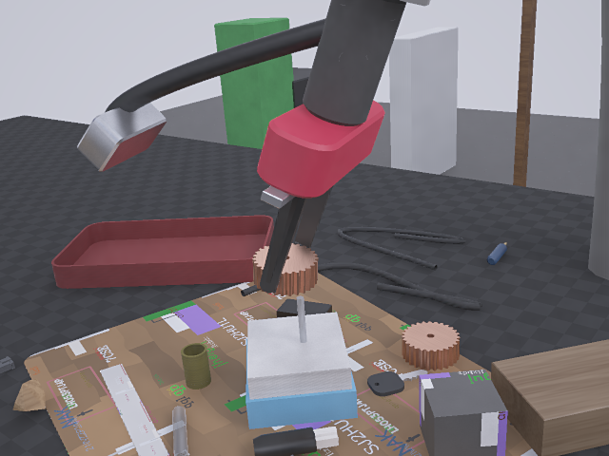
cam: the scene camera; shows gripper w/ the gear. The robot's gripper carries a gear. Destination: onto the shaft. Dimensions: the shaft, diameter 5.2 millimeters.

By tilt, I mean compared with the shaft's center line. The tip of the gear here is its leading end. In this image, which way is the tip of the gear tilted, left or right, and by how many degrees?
Left, 4 degrees

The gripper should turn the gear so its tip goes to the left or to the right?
So the tip goes to the right.

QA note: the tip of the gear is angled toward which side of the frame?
Left

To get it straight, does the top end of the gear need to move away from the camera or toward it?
Away

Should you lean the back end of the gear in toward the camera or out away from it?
away

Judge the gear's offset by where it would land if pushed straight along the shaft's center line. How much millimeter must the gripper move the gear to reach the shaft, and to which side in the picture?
9 mm to the right
